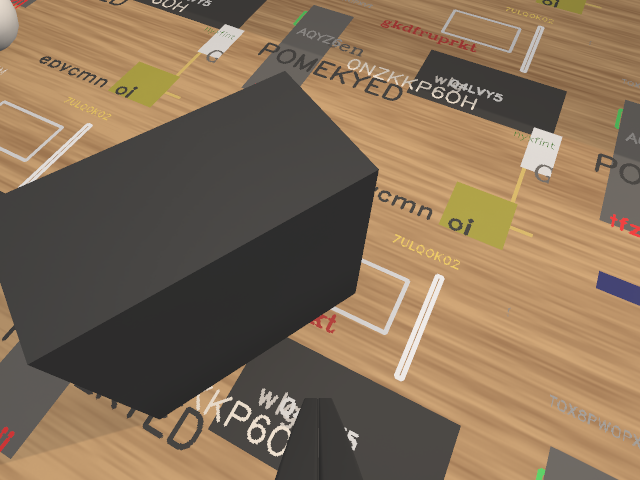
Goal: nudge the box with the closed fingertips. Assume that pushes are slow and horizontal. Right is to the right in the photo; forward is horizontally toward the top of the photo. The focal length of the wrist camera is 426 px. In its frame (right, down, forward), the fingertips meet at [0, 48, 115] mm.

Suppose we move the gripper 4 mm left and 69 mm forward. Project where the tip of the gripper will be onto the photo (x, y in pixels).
[308, 205]

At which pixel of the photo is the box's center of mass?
[216, 261]

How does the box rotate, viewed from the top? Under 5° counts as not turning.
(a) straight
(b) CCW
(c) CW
b
